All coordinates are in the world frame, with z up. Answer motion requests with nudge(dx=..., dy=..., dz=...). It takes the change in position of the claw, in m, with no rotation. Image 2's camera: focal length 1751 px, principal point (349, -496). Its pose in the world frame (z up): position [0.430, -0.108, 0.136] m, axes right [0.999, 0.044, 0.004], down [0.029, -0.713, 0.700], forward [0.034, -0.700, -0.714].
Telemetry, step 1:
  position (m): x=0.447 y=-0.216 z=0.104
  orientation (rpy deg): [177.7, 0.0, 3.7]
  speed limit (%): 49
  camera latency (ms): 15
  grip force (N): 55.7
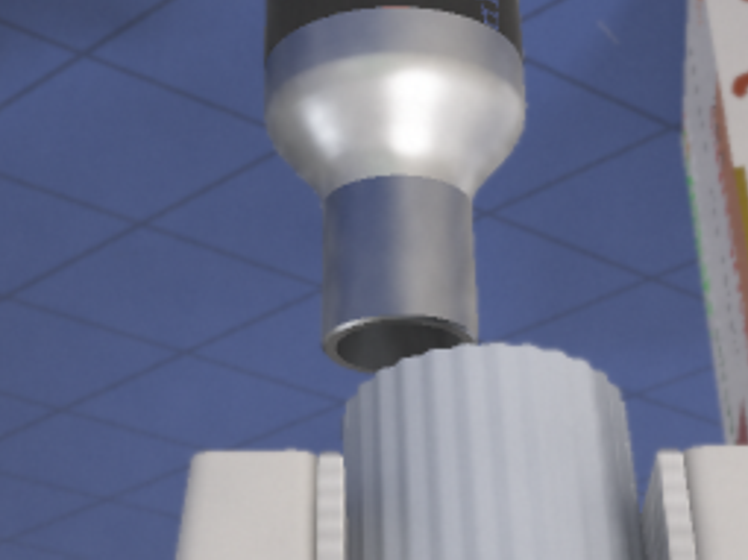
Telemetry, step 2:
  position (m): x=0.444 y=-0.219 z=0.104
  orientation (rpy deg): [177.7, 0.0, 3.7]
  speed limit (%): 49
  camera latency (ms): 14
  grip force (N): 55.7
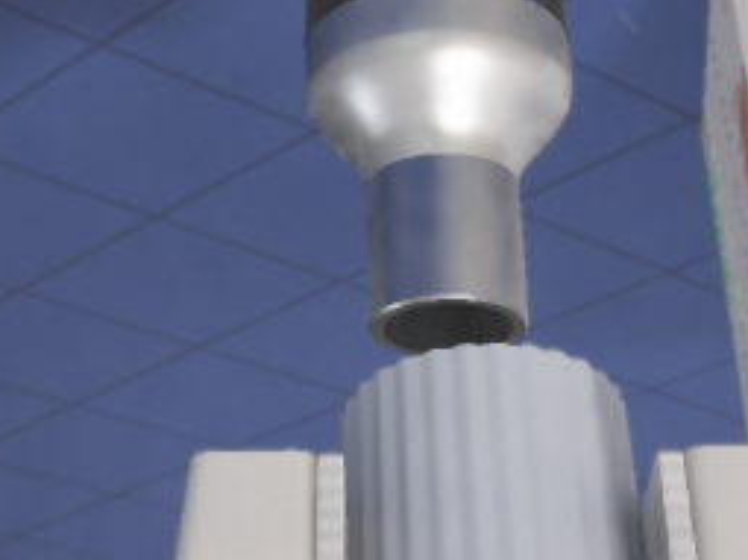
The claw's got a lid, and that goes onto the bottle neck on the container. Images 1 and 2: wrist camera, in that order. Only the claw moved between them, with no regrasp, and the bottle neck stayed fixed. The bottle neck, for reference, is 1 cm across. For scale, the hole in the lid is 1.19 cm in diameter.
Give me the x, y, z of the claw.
x=0.444 y=-0.219 z=0.104

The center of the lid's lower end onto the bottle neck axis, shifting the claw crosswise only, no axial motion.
nudge(dx=-0.002, dy=0.002, dz=0.000)

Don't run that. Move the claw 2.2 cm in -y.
nudge(dx=0.000, dy=-0.022, dz=0.000)

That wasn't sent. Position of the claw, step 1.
x=0.447 y=-0.216 z=0.104
